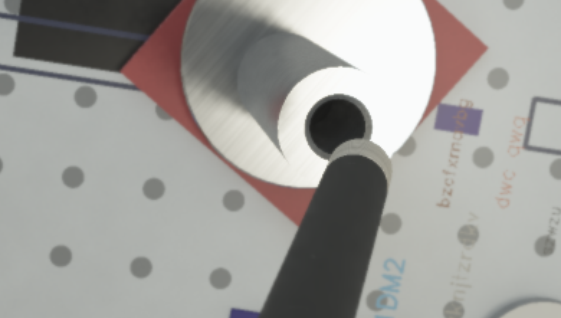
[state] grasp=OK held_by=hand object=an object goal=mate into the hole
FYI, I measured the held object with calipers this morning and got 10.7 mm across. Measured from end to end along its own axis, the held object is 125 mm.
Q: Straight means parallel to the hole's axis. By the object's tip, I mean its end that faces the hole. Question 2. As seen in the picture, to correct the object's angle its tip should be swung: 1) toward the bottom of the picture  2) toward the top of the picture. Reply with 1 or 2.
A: 1

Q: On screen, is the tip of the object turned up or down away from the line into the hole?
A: up

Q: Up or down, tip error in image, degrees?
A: Up 3°

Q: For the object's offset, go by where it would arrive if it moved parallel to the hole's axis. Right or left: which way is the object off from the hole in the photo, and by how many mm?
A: Left, 3.4 mm

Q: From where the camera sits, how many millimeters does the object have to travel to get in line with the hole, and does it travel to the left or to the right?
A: 3.4 mm, to the right

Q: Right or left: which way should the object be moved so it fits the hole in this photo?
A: right

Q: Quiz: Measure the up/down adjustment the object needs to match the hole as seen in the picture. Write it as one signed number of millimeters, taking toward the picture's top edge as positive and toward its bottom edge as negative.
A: +0.6 mm

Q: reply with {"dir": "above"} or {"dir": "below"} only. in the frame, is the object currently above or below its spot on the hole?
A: {"dir": "below"}

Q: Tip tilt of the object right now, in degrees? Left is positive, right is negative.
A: -15°

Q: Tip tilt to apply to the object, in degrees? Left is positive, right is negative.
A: +15°

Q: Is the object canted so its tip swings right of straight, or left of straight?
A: Right
